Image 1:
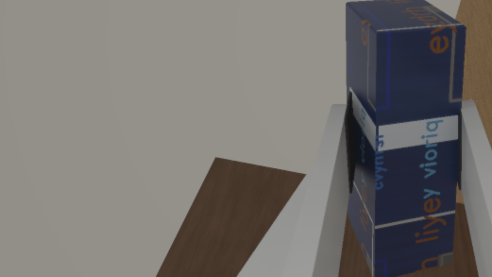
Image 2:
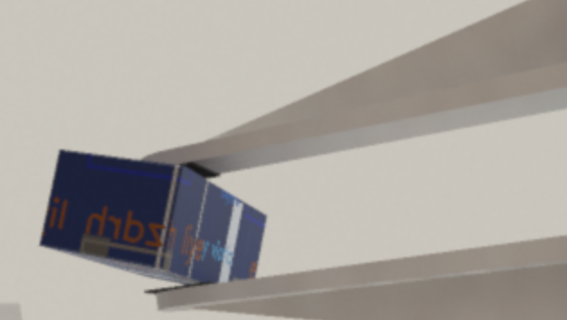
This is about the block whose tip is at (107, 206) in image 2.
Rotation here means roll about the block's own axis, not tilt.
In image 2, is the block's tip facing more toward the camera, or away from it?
Toward
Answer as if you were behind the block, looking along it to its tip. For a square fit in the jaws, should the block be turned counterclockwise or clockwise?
Clockwise
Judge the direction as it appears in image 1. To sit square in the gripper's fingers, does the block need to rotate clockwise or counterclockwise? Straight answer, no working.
Clockwise
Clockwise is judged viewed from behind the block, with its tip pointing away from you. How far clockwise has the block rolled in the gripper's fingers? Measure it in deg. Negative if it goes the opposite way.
-19
